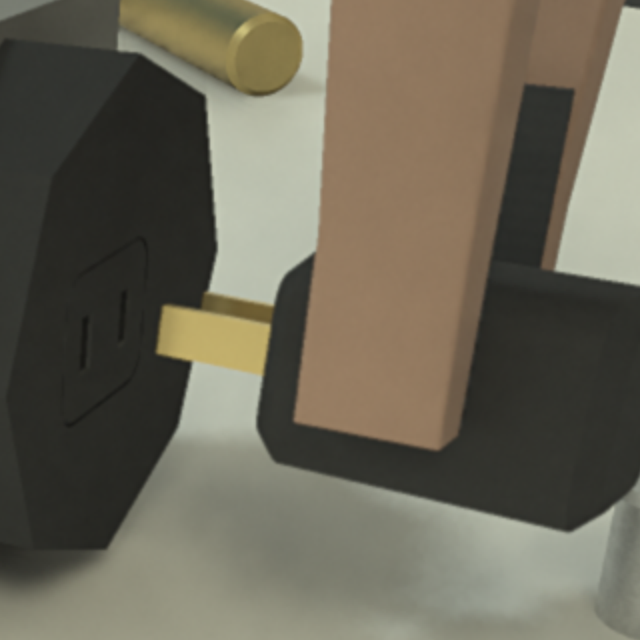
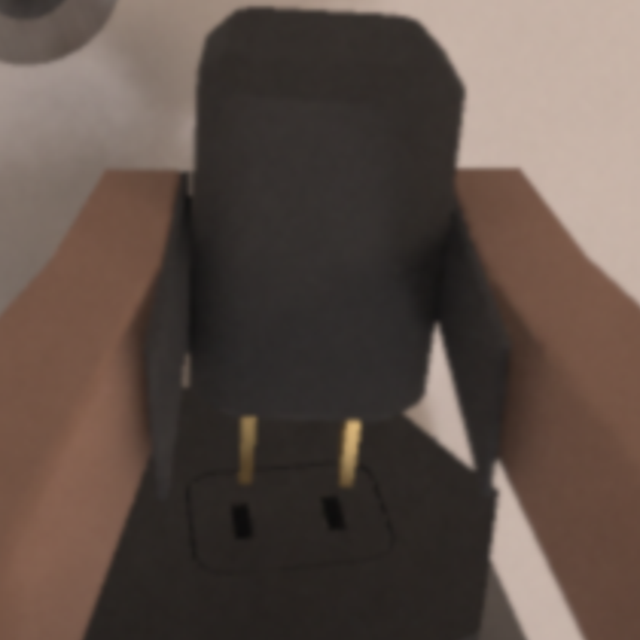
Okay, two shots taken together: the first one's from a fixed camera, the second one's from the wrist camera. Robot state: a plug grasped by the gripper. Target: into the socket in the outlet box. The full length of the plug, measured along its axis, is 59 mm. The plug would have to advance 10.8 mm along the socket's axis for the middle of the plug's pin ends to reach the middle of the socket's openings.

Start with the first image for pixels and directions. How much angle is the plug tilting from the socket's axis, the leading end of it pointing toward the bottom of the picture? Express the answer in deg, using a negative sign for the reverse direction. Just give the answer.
-1.4

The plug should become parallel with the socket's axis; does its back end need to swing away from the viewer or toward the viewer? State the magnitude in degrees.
3.1° away

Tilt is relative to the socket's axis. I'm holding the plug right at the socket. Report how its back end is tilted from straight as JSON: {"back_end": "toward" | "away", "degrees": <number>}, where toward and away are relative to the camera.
{"back_end": "toward", "degrees": 3.1}

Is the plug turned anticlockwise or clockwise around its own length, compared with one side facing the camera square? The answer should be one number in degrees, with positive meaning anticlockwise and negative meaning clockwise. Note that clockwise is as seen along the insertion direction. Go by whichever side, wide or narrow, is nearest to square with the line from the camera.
12.8

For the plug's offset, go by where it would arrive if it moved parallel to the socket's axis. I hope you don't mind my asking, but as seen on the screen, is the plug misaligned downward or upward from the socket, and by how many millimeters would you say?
Upward, 3.0 mm

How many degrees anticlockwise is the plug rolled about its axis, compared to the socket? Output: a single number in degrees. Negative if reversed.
-7.7

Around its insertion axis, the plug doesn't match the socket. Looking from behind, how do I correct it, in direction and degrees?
Counter-clockwise by 7.7°

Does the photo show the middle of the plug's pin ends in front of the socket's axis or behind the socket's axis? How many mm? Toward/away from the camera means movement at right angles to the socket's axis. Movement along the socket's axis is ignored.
1.6 mm in front
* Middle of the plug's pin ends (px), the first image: [180, 321]
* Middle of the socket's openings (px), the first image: [105, 330]
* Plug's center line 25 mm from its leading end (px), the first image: [361, 358]
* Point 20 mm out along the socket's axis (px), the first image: [245, 356]
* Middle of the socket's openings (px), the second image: [287, 515]
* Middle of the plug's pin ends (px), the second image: [295, 471]
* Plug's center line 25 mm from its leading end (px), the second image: [309, 309]
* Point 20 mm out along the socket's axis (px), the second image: [288, 401]
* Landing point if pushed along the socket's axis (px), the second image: [294, 530]
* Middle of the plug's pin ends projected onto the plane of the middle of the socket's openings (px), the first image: [105, 308]
